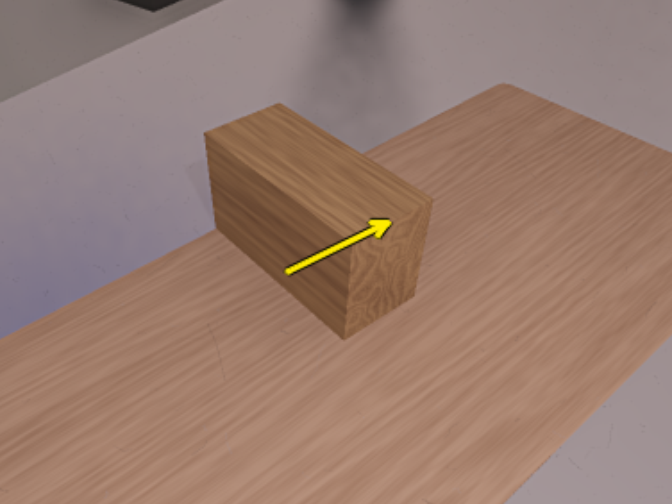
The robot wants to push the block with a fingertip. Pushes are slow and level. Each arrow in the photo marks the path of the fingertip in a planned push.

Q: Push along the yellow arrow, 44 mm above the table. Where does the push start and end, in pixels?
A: From (287, 271) to (387, 222)

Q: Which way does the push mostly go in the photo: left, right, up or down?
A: right

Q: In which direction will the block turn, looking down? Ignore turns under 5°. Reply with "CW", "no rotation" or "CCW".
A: CCW
